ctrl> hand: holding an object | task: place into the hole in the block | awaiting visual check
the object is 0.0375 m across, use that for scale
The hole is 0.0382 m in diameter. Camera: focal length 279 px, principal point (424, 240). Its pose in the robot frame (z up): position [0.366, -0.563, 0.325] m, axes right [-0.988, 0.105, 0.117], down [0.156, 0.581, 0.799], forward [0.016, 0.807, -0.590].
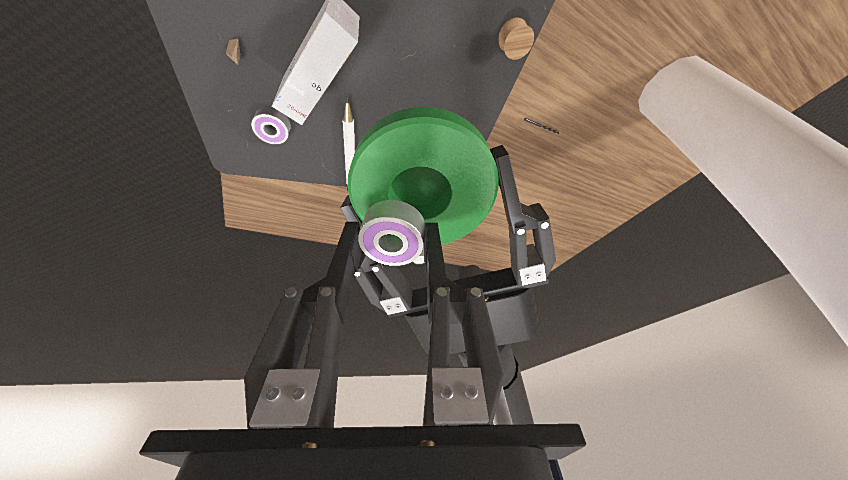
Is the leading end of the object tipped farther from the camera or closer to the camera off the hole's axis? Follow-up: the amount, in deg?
0 degrees

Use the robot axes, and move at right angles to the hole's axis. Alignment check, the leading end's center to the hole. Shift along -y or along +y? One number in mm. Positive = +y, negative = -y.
-11.6

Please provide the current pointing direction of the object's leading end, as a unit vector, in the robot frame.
[-0.15, 0.22, -0.96]

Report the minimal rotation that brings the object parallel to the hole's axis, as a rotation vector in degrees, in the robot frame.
[-1, -4, -1]

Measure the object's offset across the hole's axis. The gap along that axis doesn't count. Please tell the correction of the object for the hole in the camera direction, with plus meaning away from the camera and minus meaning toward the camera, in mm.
-14.8 mm

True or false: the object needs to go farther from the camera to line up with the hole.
False

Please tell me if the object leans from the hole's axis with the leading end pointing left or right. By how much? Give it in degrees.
Right, 5 degrees

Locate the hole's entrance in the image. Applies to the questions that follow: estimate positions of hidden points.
(420, 195)

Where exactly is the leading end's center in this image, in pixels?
(394, 225)

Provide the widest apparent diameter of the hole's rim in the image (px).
62 px

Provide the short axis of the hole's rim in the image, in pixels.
53 px

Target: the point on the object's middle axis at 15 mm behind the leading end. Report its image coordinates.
(391, 242)

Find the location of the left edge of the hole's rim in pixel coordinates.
(389, 194)

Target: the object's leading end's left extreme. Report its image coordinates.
(364, 222)

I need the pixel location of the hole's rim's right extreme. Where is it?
(451, 197)

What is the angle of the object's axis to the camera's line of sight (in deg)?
40 degrees

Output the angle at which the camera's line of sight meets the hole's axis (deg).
34 degrees

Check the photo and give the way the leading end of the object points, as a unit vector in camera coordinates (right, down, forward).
[0.06, -0.67, 0.74]

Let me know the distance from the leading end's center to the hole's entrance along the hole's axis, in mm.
11.6 mm

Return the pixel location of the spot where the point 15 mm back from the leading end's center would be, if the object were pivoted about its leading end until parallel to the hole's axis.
(393, 242)

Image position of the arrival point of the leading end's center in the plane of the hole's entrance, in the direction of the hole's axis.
(395, 213)
